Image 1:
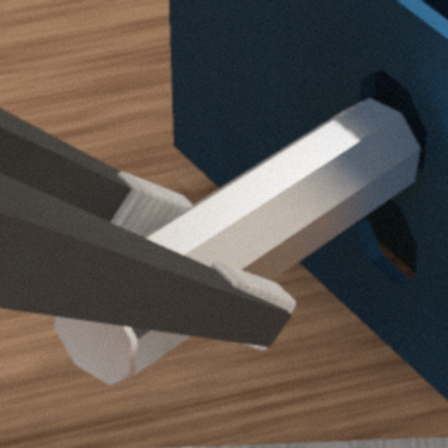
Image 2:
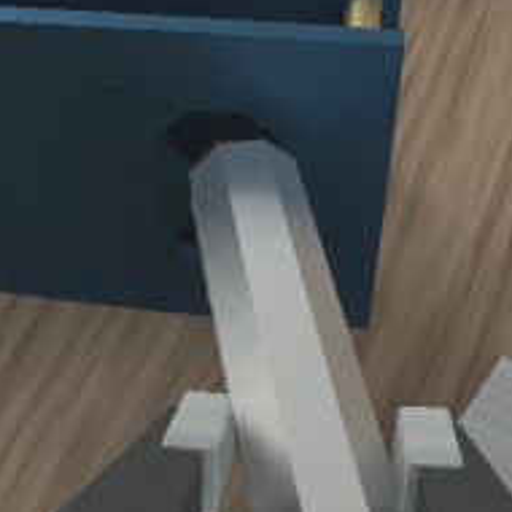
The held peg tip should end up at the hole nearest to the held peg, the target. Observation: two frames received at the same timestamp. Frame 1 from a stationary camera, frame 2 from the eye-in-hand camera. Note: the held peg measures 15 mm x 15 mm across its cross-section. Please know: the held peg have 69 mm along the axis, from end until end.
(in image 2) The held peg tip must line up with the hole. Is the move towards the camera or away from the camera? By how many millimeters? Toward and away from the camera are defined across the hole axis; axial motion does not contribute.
away, 1.0 mm

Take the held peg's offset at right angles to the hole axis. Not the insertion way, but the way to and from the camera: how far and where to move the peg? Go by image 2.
1.0 mm farther from the camera

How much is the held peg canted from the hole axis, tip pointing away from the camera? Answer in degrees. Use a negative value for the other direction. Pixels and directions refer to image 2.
10

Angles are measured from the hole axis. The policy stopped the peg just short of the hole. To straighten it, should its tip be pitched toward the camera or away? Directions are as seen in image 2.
Its tip should be pitched toward the camera.

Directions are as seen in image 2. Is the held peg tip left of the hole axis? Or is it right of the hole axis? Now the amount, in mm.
right, 3.7 mm

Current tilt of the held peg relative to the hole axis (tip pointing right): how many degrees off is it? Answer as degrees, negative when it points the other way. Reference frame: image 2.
-15

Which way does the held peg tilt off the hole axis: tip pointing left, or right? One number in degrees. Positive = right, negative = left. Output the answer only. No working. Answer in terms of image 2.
-15
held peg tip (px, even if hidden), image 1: x=381, y=144
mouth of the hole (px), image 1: x=392, y=123
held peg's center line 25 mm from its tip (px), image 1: x=285, y=207
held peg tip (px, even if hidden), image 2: x=242, y=179
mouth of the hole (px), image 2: x=220, y=151
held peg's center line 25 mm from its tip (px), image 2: x=274, y=313
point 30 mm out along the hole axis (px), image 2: x=187, y=327
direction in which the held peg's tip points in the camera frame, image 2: [-0.19, -0.58, 0.79]
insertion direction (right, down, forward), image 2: [0.10, -0.68, 0.72]
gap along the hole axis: 5.2 mm
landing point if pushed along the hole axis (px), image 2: x=246, y=152
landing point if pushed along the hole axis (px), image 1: x=406, y=133
